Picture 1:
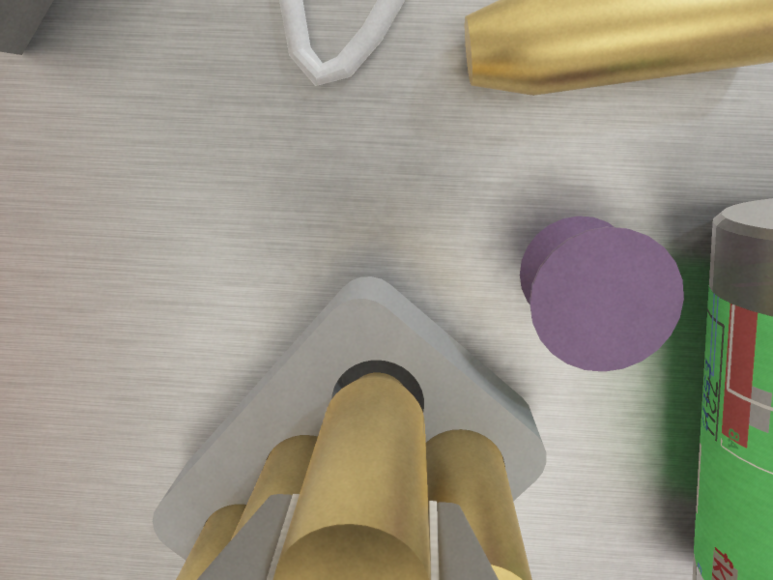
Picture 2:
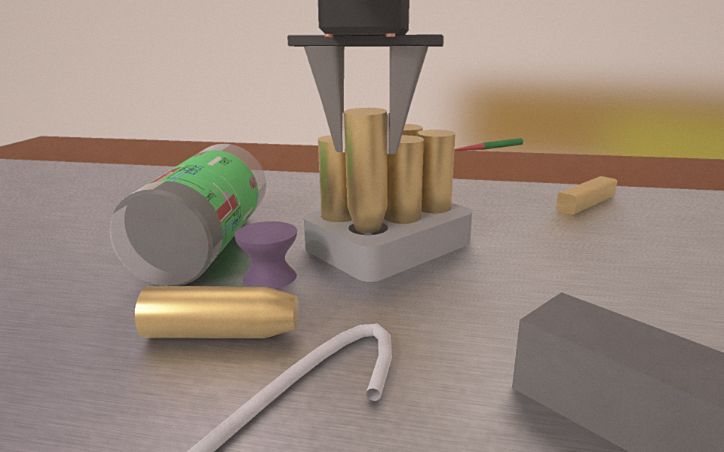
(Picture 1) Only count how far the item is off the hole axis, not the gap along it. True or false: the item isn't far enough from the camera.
True
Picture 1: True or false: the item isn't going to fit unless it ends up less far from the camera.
False
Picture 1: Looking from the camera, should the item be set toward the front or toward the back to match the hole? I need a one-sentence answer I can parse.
It should be set toward the back.
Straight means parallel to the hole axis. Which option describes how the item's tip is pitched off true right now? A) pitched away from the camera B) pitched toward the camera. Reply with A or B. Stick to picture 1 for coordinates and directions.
A
